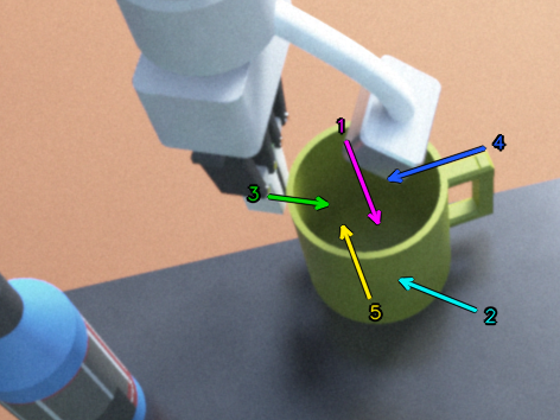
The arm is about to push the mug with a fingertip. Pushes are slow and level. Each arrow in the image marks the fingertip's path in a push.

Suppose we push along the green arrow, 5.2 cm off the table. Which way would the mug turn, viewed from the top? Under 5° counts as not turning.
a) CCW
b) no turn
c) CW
b

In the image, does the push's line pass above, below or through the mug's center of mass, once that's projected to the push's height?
Through it

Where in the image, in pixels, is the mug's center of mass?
(384, 227)

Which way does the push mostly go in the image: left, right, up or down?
right

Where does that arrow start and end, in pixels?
From (269, 196) to (326, 204)
